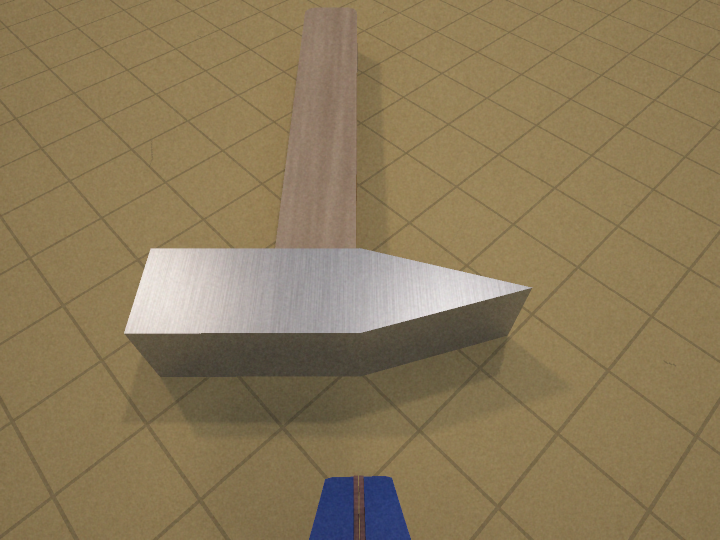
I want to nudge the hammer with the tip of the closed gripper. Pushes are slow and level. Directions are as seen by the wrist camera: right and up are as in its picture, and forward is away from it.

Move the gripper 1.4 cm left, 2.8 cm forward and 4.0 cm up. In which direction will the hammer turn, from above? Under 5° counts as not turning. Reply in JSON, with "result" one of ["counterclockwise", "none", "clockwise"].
{"result": "none"}
